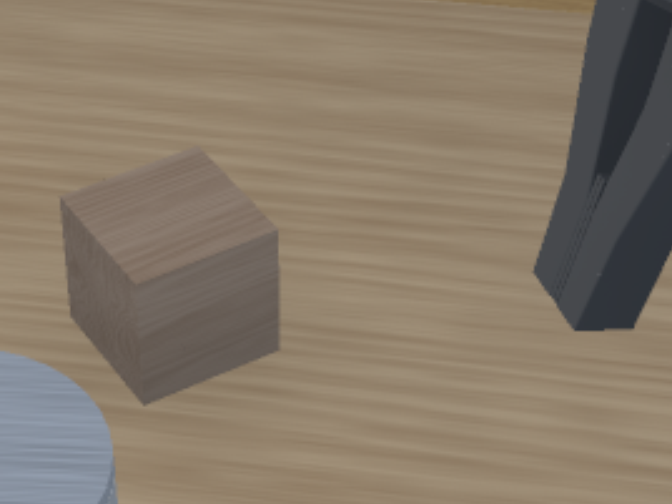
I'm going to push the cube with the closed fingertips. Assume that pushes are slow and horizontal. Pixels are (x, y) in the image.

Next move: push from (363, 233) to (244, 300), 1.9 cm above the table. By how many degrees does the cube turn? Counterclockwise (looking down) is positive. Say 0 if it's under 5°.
-19
